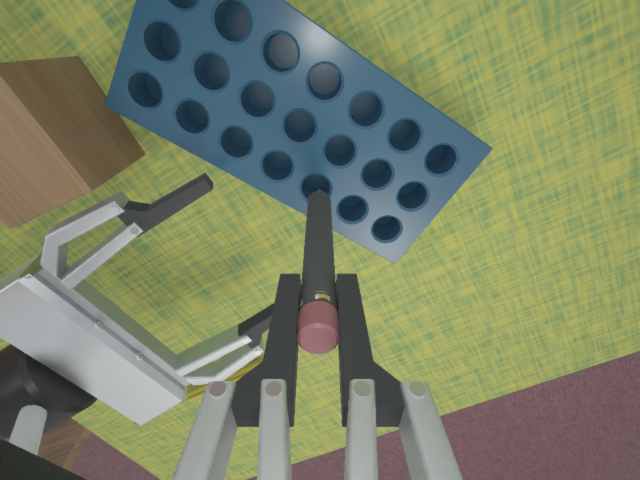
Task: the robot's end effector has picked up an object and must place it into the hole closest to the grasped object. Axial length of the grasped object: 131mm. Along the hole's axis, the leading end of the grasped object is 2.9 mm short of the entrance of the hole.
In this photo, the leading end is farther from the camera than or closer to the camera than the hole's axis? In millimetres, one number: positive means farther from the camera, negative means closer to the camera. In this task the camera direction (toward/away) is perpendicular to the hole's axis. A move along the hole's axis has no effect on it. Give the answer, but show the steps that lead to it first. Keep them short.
Leading end at (319, 190), hole at (315, 189)
Gap along the axis ≈ 2.9 mm
Pushed straight in, it lands at (319, 188)
Its miss has a component of 0.3 px closer to the camera
Scale that way ≈ 1.45 px/mm
Offset = 0.3 / 1.45 = 0.2 mm
Answer: -0.2
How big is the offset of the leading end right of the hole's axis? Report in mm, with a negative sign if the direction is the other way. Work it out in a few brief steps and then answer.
Leading end at (319, 190), hole at (315, 189)
Gap along the axis ≈ 2.9 mm
Pushed straight in, it lands at (319, 188)
Its miss has a component of 3.4 px right
Scale that way ≈ 1.55 px/mm
Offset = 3.4 / 1.55 = 2.2 mm
Answer: +2.2
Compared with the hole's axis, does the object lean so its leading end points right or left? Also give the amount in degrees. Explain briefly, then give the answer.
Leading end at (319, 190)
50 mm back along its center line: (319, 226)
If it were straight, that would be at (319, 226)
The difference has a component of 0.1 px left
At about 1.93 px/mm, that's 0.1 / 1.93 = 0.1 mm
Its back end leans asin(0.1 / 50) = 0° that way
Answer: 0°
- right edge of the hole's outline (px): (330, 189)
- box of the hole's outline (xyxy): [301, 175, 330, 202]
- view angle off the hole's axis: 22°
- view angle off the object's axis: 22°
